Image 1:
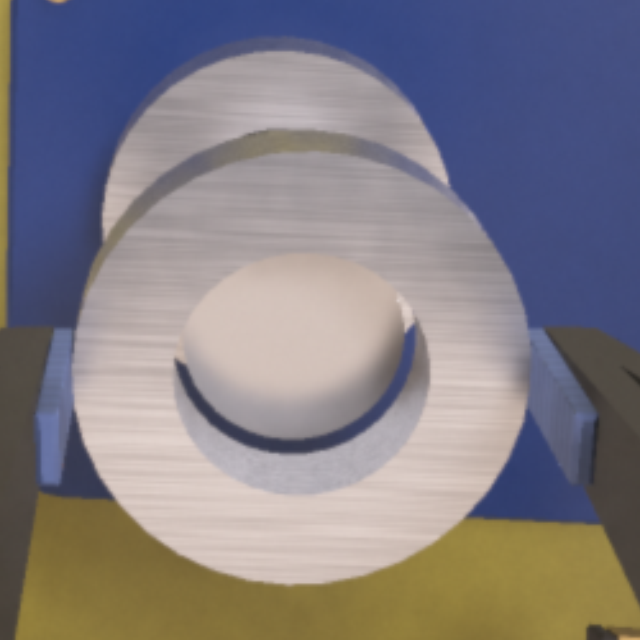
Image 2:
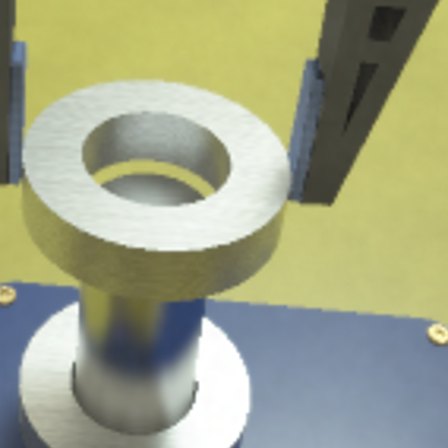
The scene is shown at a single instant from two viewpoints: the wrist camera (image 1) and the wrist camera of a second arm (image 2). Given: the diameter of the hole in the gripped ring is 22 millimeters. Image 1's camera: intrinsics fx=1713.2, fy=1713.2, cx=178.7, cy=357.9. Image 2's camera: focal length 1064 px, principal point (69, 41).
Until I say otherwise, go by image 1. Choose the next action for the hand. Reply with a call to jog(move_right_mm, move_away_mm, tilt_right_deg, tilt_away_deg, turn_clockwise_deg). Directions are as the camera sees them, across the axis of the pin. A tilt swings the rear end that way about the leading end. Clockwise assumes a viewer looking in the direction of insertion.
jog(0.0, 0.2, -1, 1, 0)
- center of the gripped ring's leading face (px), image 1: (294, 342)
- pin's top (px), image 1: (293, 337)
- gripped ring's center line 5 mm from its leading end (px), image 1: (297, 360)
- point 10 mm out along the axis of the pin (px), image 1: (299, 376)
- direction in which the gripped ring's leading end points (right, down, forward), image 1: [0.00, -0.32, 0.95]
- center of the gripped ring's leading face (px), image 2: (150, 206)
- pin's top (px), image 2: (149, 217)
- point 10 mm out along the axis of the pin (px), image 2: (154, 166)
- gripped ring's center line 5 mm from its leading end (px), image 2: (153, 180)
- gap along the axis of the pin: 0.20 cm
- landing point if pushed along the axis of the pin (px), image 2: (149, 216)
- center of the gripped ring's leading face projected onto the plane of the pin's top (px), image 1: (293, 334)
